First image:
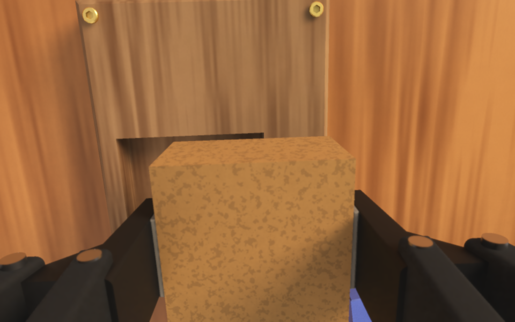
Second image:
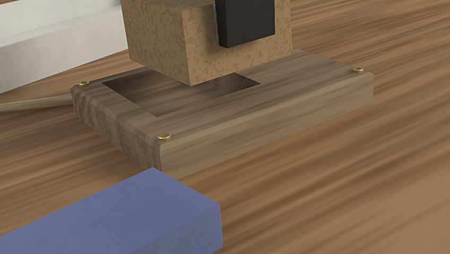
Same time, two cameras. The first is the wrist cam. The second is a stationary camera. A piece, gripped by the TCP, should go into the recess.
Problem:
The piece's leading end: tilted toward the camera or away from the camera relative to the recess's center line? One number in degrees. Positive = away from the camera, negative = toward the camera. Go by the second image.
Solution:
-1
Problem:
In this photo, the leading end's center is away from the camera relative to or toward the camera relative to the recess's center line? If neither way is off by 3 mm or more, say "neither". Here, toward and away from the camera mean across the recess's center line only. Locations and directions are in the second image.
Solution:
Toward
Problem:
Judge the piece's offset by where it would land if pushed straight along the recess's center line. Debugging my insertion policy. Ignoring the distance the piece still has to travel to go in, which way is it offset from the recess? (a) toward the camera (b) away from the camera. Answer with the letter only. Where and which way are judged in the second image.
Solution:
a
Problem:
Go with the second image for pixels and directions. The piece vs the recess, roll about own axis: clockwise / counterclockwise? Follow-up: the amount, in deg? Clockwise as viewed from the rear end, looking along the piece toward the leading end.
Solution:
0°
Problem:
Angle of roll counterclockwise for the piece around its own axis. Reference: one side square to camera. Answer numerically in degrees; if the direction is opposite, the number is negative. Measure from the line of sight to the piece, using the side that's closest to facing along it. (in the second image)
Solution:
32
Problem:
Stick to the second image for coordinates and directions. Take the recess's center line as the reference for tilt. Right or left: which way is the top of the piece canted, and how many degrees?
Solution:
Left, 2 degrees
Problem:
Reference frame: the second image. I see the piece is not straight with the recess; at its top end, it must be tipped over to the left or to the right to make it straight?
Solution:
It must be tipped to the right.
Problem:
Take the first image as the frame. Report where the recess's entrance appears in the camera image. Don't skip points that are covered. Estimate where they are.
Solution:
x=196, y=204
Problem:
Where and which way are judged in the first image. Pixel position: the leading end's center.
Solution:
x=254, y=211
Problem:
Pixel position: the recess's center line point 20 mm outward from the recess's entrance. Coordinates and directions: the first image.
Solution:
x=189, y=225
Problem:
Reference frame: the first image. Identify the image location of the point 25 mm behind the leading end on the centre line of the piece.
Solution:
x=255, y=246
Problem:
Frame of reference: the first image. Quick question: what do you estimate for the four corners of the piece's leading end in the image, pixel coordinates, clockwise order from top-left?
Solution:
x=173, y=141, x=329, y=135, x=326, y=272, x=187, y=278
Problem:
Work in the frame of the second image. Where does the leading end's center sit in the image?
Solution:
x=209, y=56
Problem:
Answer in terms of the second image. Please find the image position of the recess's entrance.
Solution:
x=179, y=83
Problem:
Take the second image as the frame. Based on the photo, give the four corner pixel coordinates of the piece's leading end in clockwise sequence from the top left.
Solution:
x=129, y=59, x=223, y=33, x=292, y=53, x=190, y=86
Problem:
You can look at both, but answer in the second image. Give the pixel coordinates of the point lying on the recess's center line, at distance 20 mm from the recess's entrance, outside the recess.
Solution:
x=175, y=43
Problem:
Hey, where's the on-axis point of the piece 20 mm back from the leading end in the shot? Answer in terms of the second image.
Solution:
x=204, y=12
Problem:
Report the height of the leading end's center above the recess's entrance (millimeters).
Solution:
18 mm
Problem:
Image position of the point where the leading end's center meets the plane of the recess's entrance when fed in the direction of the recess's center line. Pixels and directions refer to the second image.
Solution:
x=211, y=94
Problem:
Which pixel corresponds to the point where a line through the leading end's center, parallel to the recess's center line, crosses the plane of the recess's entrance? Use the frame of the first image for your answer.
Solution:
x=252, y=193
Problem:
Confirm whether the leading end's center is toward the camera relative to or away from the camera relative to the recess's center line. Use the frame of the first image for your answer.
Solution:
Toward
